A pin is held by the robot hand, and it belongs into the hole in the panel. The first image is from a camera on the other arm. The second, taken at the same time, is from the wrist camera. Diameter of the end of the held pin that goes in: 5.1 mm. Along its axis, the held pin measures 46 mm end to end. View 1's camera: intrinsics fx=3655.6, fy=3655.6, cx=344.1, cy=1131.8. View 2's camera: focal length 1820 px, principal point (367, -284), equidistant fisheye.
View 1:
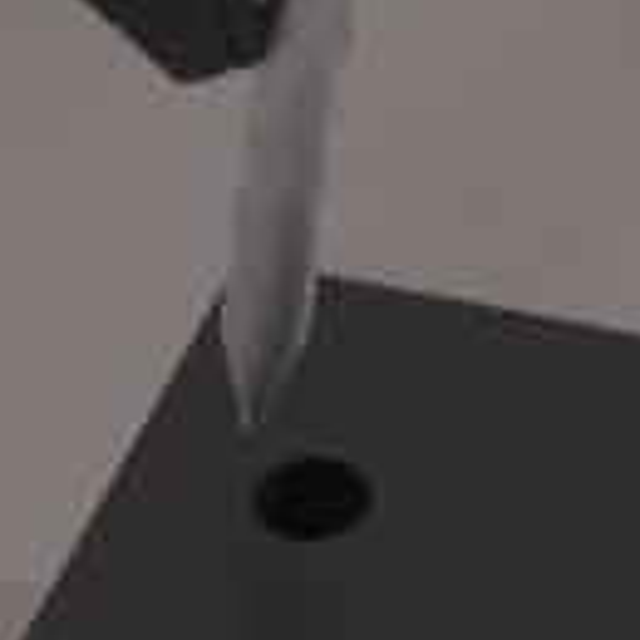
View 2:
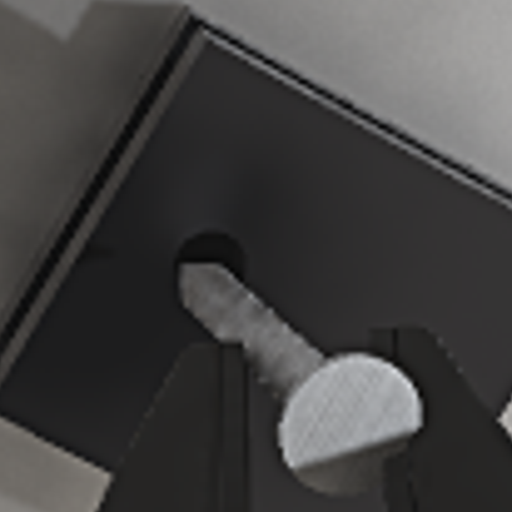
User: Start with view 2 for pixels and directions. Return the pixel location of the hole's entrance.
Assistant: (210, 265)

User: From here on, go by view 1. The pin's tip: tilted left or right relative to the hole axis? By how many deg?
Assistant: left, 10°

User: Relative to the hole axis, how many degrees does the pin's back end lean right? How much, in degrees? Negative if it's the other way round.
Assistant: +10

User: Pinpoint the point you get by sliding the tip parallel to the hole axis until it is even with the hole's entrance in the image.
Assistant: (255, 492)

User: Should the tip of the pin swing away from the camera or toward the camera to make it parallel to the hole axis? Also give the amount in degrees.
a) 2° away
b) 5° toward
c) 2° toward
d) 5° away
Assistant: a

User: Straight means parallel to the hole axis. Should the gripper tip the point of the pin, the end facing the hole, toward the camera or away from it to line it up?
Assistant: Away from it

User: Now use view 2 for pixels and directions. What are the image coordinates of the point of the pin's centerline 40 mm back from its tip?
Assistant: (324, 401)

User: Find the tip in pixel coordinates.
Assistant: (184, 267)

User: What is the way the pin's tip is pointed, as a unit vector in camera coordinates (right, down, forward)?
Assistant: [-0.37, 0.01, 0.93]

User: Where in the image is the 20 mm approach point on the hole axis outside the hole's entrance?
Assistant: (236, 327)

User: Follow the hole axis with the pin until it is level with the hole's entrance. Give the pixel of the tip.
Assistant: (179, 253)

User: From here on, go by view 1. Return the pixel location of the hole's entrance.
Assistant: (310, 498)

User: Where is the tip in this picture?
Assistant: (250, 432)

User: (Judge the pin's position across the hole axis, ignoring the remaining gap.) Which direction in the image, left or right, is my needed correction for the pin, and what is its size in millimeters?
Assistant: Right, 3 mm

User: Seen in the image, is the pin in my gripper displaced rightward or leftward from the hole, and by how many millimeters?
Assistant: Leftward, 3 mm

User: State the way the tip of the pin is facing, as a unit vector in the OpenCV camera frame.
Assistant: [-0.12, 0.64, 0.76]

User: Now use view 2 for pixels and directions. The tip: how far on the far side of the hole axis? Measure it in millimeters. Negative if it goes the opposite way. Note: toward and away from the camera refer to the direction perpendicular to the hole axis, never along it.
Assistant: -2

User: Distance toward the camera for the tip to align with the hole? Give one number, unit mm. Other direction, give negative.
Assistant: -2

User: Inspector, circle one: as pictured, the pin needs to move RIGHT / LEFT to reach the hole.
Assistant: Right
